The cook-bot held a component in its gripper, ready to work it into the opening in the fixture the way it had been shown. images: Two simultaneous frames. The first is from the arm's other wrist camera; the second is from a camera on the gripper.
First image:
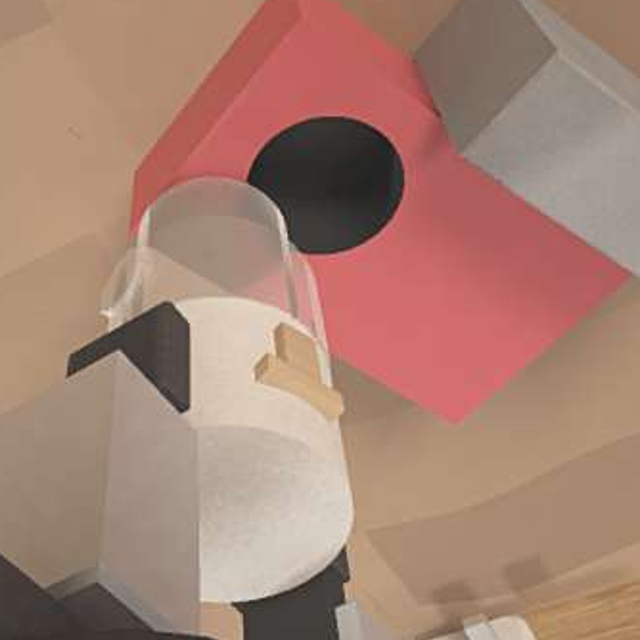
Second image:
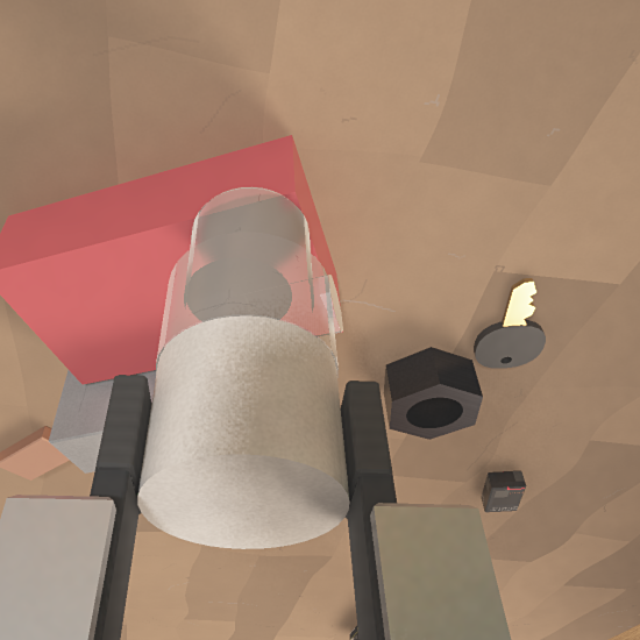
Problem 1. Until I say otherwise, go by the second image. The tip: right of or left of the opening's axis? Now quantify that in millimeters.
Right, 2.6 mm
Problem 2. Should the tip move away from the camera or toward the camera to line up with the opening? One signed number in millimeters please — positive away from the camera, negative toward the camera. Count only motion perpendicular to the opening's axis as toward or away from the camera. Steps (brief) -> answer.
The second image: tip at (250, 232), opening at (238, 297)
The first image: tip at (212, 239), opening at (324, 188)
Let g be the gap along the axis, d the offset away from the second image's camera, and s the offset to the right in the second image
s ≈ 2.6 mm
In the second image it looks -16.3 mm out along the axis: 0.72 g + 0.7 d - 0.01 s = -16.3
In the first image it looks -23.2 mm across the axis (right is positive): 0.95 d - 0.32 s = -23.2
Solving: g = 0.3 mm, d = -23.5 mm
Answer: 23.5
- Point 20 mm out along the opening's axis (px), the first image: (337, 246)
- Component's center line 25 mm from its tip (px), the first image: (214, 315)
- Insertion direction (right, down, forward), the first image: [0.00, -0.60, 0.80]
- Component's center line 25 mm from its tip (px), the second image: (248, 305)
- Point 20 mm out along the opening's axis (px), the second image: (236, 353)
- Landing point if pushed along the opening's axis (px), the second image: (250, 232)
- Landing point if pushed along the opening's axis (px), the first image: (212, 238)
